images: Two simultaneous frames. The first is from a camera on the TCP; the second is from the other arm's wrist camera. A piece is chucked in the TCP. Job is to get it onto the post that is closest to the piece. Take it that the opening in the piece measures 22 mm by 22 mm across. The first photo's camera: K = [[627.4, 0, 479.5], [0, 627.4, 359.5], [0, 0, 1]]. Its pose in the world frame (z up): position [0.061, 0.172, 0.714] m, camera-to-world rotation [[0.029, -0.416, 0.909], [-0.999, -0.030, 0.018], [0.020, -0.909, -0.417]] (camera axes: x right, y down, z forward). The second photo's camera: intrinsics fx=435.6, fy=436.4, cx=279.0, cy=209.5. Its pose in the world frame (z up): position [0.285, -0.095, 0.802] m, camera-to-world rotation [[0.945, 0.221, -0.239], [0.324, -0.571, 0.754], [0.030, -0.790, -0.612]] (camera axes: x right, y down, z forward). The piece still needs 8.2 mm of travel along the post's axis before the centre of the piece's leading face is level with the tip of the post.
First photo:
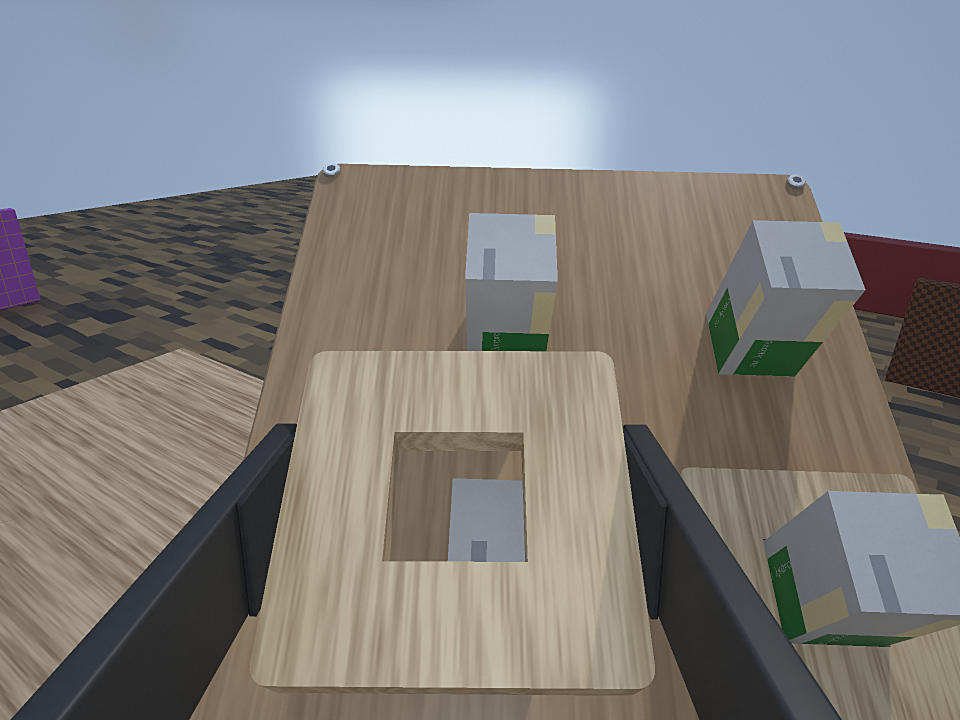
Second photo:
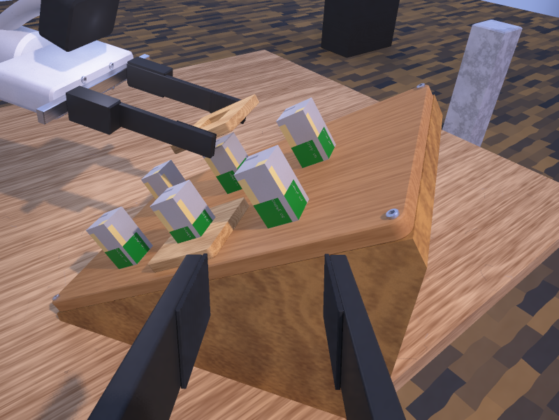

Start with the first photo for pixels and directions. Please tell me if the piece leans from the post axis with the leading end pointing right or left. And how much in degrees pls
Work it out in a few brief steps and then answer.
Leading end at [458, 509]
10 mm back along its center line: [456, 485]
If it were straight, that would be at [456, 487]
The difference has a component of 0.8 px left
At about 6.37 px/mm, that's 0.8 / 6.37 = 0.1 mm
Its rear end leans asin(0.1 / 10) = 1° that way, so its leading end points right
Answer: 1 degree right

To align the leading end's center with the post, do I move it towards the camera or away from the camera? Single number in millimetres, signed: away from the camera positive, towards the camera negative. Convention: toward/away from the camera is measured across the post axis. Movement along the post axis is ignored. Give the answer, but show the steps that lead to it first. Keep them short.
The first photo: leading end at [458, 509], post at [508, 536]
The second photo: leading end at [218, 127], post at [217, 142]
Let g be the gap along the axis, d the offset away from the first photo's camera, and s the offset to the right in the first photo
s ≈ -8.8 mm
In the first photo it looks 3.1 mm out along the axis: 0.3 g + 0.95 d + 0.12 s = 3.1
In the second photo it looks 9.2 mm out along the axis: 0.98 g - 0.12 d - 0.15 s = 9.2
Solving: g = 8.3 mm, d = 1.8 mm
Answer: -1.8

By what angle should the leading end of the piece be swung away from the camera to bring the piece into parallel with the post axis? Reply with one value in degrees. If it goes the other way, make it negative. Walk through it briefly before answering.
Leading end at [458, 509]
10 mm back along its center line: [456, 485]
If it were straight, that would be at [456, 487]
The difference has a component of 2.0 px away from the camera
At about 6.07 px/mm, that's 2.0 / 6.07 = 0.3 mm
Its rear end leans asin(0.3 / 10) = 2° that way, so its leading end points towards the camera
Answer: 2

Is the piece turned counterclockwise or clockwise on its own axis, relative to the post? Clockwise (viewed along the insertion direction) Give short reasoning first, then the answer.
Across its leading end, its midline runs from [295, 508] to [623, 510]
Matched to the post, that would run from [295, 504] to [624, 514]
So it's rolled about 2° counterclockwise
Answer: counterclockwise
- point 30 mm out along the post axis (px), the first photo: [517, 470]
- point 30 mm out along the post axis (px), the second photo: [195, 108]
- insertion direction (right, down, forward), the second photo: [0.48, 0.79, 0.39]
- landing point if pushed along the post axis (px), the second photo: [223, 136]
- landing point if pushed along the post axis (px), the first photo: [459, 524]
